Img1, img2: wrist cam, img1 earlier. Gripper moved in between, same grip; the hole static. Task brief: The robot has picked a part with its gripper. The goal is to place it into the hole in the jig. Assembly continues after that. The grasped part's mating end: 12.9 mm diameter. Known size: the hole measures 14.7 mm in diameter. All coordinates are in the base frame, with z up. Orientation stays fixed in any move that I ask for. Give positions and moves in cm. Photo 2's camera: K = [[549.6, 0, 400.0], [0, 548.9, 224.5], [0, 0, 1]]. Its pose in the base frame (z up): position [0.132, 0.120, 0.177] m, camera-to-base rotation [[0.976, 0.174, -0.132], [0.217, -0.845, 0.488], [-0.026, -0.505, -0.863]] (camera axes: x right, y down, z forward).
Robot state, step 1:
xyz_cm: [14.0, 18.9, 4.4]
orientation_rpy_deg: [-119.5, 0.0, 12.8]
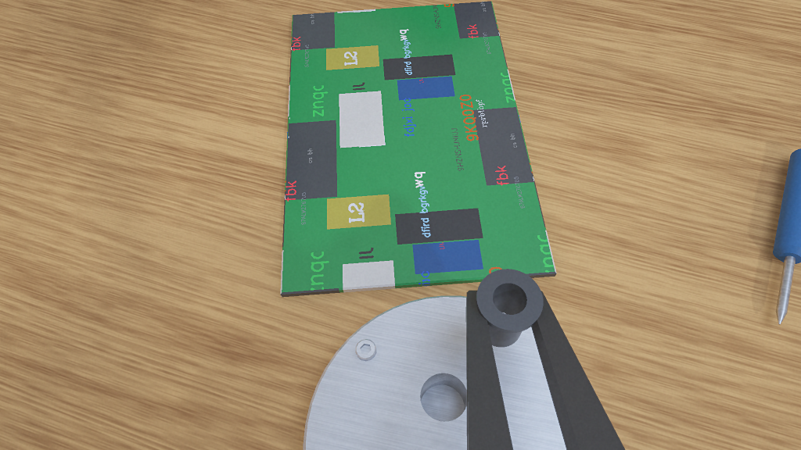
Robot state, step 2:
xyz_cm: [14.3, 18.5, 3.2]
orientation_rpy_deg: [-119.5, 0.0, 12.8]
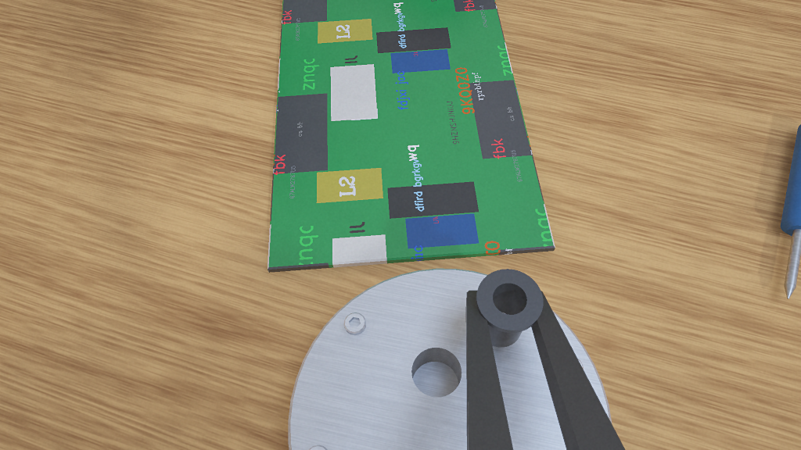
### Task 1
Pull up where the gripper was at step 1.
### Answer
[14.0, 18.9, 4.4]

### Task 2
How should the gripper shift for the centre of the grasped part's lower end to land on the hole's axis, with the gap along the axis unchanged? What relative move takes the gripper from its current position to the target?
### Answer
[-1.6, -1.6, 0.0]

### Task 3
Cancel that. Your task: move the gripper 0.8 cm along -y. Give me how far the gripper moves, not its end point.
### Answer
[0.0, -0.8, 0.0]
